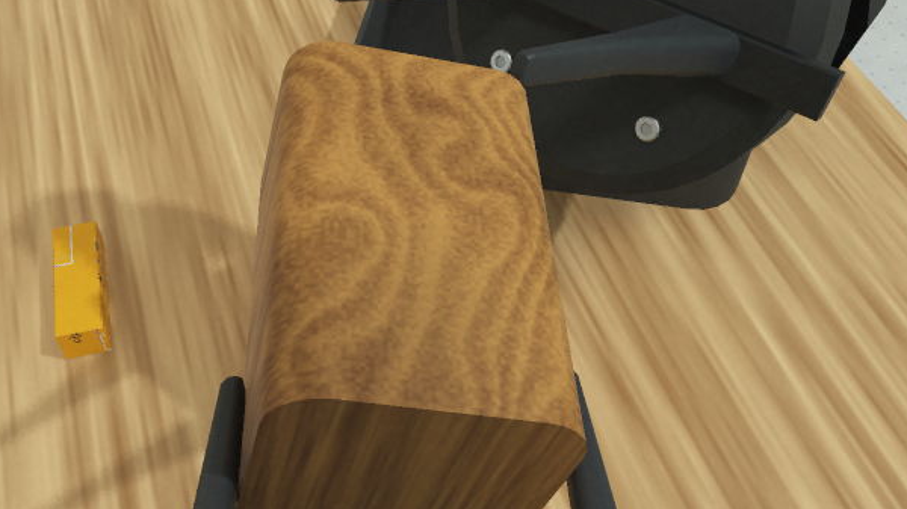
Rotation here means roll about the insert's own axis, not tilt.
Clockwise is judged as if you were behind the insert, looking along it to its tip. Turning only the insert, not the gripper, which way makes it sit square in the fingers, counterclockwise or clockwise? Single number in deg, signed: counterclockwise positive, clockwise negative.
+15

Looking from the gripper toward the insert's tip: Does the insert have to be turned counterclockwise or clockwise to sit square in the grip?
Counterclockwise
